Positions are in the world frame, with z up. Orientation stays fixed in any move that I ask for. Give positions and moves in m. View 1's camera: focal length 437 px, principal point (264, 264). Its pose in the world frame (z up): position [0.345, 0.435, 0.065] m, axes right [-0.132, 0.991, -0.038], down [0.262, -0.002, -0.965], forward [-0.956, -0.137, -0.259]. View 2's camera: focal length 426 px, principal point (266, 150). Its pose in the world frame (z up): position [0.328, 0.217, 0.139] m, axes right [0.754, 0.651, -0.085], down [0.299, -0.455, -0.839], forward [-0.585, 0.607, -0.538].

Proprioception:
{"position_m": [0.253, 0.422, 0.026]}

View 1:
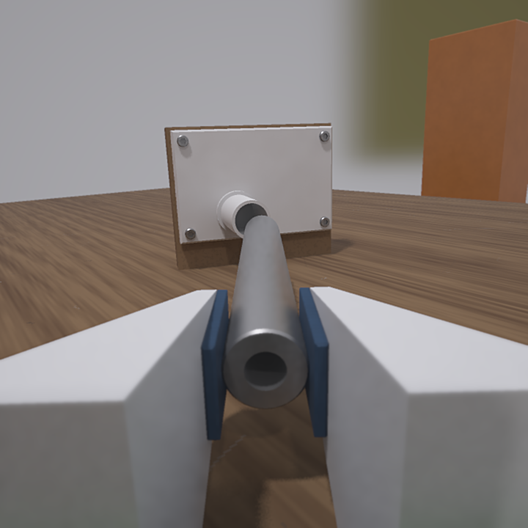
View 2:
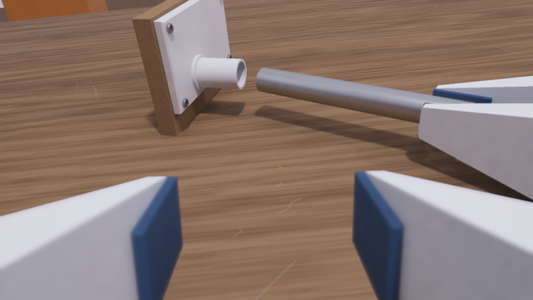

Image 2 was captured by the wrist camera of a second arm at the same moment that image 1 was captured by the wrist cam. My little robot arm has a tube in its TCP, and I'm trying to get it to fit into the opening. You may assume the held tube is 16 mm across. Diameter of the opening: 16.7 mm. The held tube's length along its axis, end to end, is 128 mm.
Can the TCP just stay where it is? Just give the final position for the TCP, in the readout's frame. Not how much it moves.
[0.253, 0.422, 0.026]
